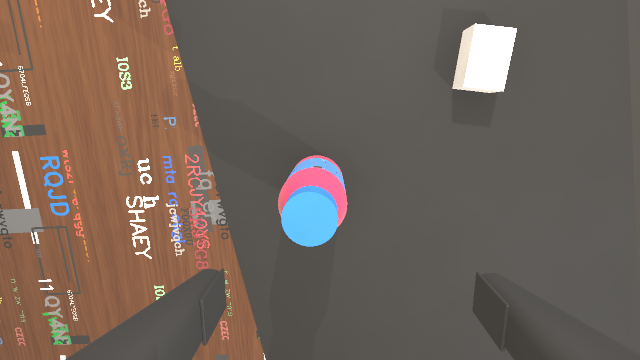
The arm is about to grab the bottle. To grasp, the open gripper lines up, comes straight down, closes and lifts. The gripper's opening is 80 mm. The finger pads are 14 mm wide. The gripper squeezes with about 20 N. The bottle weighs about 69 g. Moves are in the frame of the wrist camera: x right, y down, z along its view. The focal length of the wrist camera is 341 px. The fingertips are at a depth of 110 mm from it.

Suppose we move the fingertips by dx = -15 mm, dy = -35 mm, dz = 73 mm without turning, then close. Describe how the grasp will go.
It slips out of the fingers as they lift.

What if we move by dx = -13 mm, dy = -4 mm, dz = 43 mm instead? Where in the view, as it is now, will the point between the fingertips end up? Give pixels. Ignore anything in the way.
[311, 250]

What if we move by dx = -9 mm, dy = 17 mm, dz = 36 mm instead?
[319, 303]

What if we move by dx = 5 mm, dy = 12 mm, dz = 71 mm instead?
[346, 268]

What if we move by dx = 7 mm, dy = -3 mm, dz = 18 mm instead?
[362, 265]

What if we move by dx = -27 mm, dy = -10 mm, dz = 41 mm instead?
[279, 236]

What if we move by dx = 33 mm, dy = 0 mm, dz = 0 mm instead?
[452, 289]

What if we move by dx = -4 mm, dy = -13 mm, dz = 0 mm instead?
[334, 249]
